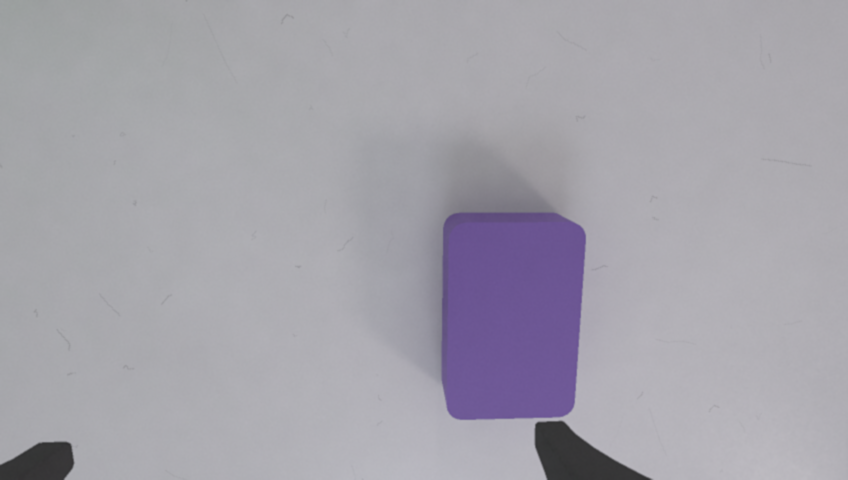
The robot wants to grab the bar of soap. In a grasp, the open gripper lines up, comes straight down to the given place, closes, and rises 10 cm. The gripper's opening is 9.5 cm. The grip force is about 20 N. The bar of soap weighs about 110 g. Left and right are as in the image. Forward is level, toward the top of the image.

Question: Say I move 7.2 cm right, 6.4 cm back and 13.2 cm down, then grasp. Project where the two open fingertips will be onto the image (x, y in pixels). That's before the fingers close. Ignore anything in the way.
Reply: (410, 403) and (605, 395)

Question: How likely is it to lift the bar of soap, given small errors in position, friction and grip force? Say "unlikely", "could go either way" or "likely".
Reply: could go either way
